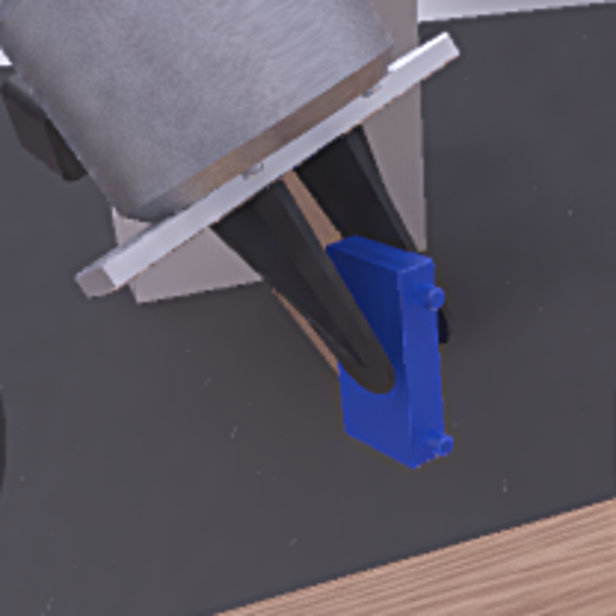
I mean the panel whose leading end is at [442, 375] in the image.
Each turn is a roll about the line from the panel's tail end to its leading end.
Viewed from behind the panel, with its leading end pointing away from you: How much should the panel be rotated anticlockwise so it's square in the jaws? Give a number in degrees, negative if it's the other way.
-17.2
